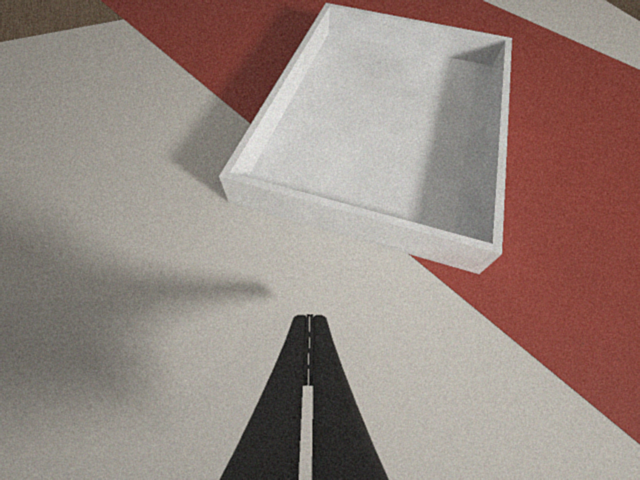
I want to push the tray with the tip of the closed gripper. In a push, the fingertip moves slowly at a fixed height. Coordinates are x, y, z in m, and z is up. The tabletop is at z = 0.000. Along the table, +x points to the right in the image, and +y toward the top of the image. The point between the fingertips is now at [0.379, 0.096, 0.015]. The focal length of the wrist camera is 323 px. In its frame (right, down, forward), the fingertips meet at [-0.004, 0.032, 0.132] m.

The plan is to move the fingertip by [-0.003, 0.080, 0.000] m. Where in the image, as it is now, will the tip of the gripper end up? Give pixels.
[307, 169]

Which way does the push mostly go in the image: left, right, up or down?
up

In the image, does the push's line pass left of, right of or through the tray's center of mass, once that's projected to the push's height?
Left of it

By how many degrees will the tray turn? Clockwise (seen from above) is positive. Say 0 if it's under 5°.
7

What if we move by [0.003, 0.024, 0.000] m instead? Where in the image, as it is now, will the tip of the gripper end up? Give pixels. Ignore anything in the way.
[318, 265]

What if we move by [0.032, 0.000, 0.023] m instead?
[400, 300]
